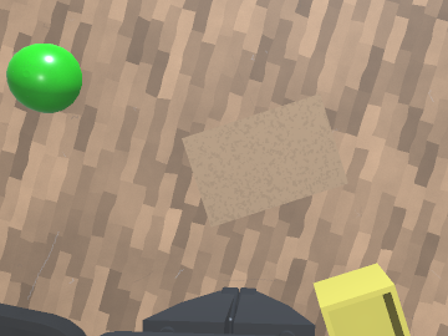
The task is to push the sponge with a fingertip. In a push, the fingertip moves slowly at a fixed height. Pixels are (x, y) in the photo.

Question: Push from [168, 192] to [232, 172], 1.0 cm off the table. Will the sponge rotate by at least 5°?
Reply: No.
